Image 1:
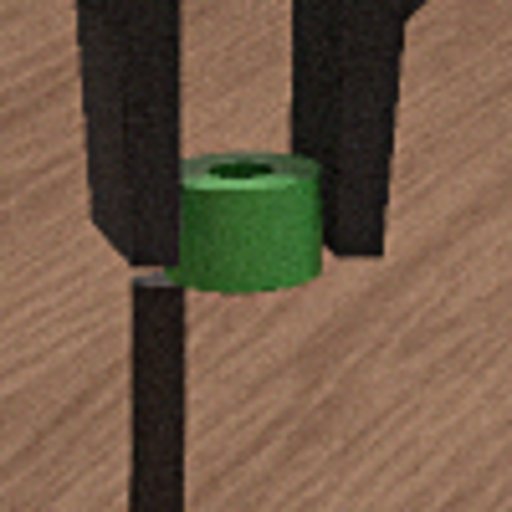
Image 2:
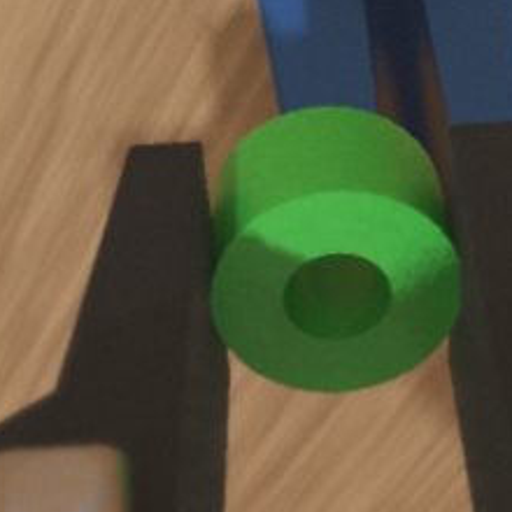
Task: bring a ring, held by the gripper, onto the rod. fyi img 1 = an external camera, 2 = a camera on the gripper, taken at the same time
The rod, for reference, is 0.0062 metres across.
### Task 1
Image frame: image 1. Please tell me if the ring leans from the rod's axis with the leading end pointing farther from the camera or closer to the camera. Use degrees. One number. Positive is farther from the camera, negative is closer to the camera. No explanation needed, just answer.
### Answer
0
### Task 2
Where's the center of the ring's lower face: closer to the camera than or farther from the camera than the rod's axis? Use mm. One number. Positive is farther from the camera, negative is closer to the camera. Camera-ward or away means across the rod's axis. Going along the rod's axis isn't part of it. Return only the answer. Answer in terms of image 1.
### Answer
-2.8
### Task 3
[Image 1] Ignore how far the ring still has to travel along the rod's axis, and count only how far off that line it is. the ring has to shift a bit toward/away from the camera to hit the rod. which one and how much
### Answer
away, 2.8 mm
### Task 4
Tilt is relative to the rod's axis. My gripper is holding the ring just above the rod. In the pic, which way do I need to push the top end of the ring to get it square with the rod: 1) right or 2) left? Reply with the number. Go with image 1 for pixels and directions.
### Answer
1
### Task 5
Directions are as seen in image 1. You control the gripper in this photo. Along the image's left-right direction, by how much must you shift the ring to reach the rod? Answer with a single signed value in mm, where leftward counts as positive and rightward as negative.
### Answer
+9.1 mm
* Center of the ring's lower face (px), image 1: (242, 273)
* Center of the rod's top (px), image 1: (159, 279)
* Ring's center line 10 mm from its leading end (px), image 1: (240, 183)
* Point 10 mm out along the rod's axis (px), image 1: (160, 189)
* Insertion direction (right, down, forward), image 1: [-0.01, 0.94, 0.35]
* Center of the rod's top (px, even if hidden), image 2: (433, 240)
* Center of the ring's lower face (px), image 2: (325, 205)
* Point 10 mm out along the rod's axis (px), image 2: (446, 320)
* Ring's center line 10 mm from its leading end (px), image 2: (335, 285)
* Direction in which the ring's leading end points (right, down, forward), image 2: [-0.06, -0.59, 0.80]
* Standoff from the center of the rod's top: 1.5 mm
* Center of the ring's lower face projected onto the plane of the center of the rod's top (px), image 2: (325, 194)
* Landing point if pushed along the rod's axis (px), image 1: (242, 286)
